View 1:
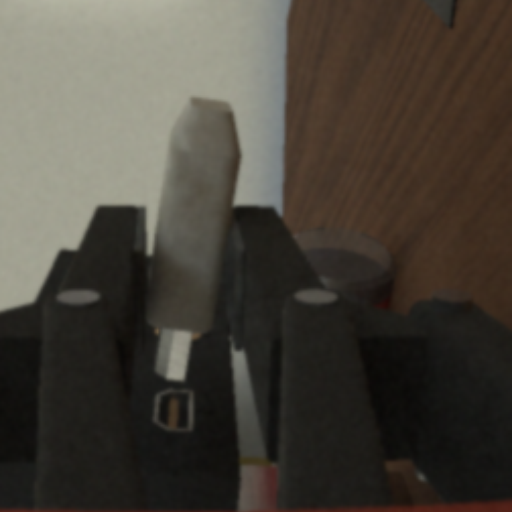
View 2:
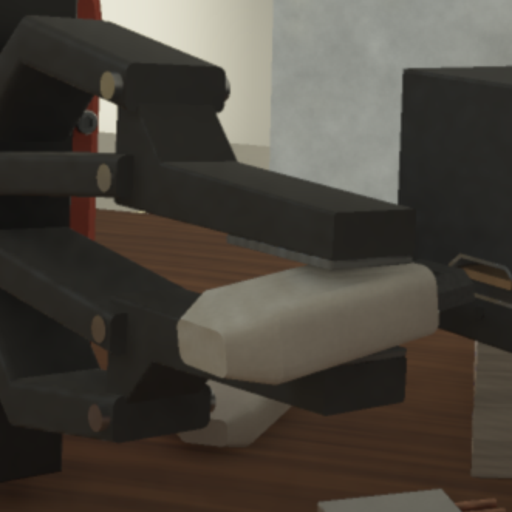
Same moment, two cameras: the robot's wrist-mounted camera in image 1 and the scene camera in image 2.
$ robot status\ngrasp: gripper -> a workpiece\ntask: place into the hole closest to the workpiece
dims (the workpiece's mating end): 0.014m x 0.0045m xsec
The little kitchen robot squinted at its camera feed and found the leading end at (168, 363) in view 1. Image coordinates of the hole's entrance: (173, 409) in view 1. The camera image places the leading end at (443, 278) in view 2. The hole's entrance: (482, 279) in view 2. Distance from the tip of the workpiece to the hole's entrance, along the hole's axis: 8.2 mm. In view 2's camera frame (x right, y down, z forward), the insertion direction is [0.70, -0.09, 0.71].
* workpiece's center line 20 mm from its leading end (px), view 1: (188, 245)
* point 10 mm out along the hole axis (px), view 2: (434, 287)
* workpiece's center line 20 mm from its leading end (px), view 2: (338, 308)
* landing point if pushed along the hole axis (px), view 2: (482, 271)
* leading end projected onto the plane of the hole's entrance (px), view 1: (165, 408)
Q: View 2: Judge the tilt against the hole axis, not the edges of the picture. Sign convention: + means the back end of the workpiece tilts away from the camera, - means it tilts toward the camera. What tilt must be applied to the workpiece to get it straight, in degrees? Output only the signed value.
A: -2
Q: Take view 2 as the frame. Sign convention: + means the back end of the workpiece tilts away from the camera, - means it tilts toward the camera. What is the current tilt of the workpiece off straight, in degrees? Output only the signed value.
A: +2
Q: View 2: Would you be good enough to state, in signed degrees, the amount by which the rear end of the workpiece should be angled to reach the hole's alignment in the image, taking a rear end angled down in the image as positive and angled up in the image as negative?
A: -5°
